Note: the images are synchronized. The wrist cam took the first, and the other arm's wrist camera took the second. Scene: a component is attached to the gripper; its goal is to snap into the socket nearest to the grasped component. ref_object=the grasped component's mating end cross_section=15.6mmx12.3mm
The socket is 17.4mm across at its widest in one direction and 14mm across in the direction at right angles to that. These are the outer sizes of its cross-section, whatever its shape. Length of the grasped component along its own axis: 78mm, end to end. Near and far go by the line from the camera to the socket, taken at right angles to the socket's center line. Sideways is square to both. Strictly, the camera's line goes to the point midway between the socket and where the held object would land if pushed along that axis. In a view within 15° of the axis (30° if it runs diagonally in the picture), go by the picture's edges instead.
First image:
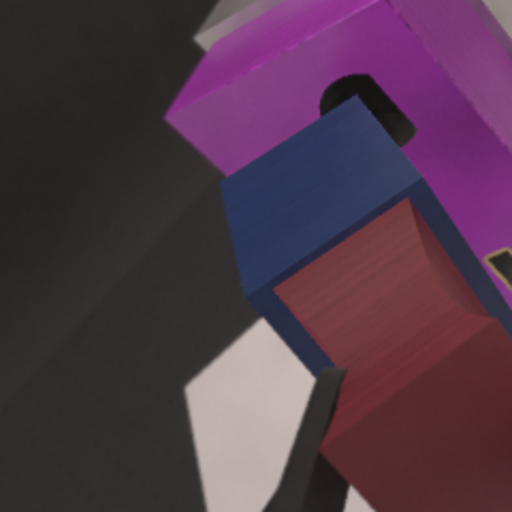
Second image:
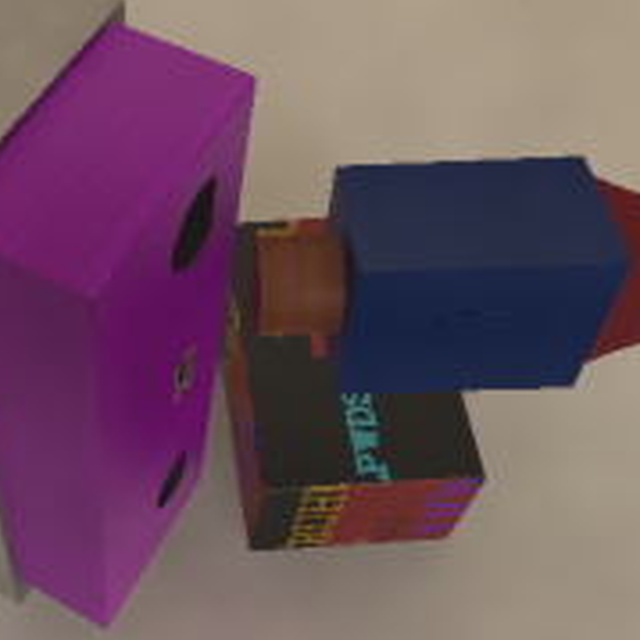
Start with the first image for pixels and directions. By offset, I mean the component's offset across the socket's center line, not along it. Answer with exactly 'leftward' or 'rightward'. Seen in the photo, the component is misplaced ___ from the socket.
leftward
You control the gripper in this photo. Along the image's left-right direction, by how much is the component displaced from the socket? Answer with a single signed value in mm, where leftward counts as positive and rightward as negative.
+3.2 mm
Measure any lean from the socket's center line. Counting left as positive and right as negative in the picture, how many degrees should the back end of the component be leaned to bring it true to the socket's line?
16°
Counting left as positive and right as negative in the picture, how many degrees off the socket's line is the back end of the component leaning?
-16°
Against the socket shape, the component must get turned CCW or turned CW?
CCW
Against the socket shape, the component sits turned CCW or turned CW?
CW
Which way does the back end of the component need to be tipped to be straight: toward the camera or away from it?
The back end needs to be tipped away from the camera.
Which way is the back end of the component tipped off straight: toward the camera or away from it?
The back end is tipped toward the camera.
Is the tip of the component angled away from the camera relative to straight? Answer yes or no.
yes
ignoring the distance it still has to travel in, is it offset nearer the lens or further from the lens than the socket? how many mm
further from the lens, 5.2 mm
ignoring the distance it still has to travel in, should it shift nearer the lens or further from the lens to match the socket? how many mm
nearer the lens, 5.2 mm
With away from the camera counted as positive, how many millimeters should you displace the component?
-5.2 mm
